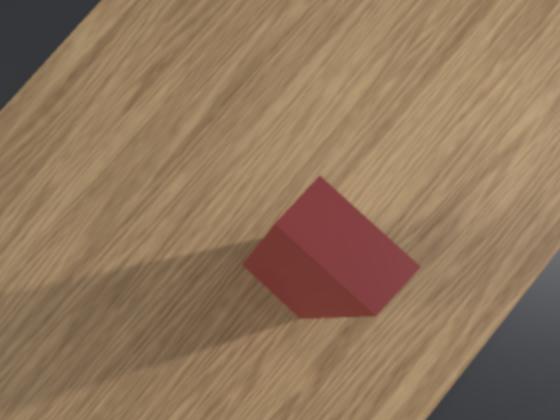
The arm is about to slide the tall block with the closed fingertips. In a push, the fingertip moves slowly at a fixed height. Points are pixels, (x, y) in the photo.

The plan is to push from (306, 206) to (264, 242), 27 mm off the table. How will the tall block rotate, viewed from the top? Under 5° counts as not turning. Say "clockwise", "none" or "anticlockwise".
anticlockwise
